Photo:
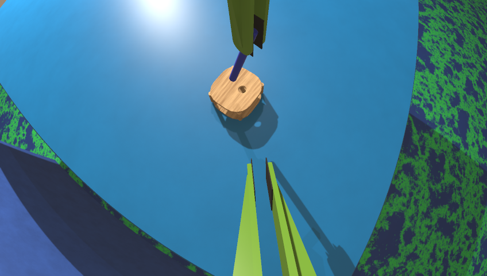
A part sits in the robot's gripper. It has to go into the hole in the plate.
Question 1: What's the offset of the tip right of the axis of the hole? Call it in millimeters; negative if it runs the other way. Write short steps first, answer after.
Tip at (232, 78), hole at (242, 89)
Gap along the axis ≈ 25.0 mm
Pushed straight in, it lands at (234, 90)
Its miss has a component of 8.2 px left
Scale that way ≈ 0.92 px/mm
Offset = 8.2 / 0.92 = 8.9 mm
Answer: -8.9
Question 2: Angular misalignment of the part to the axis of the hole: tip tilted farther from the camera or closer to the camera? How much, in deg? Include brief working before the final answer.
Tip at (232, 78)
30 mm back along its center line: (239, 63)
If it were straight, that would be at (230, 61)
The difference has a component of 1.6 px closer to the camera
At about 0.92 px/mm, that's 1.6 / 0.92 = 1.7 mm
Its back end leans asin(1.7 / 30) = 3° that way, so its tip points farther from the camera
Answer: farther, 3 degrees
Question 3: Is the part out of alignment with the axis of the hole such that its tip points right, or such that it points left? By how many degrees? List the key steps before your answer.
Tip at (232, 78)
30 mm back along its center line: (239, 63)
If it were straight, that would be at (230, 61)
The difference has a component of 8.8 px right
At about 1.14 px/mm, that's 8.8 / 1.14 = 7.7 mm
Its back end leans asin(7.7 / 30) = 15° that way, so its tip points left
Answer: left, 15 degrees
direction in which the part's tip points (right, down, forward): [-0.25, 0.25, 0.94]
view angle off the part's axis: 30 degrees
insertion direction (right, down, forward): [0.02, 0.29, 0.96]
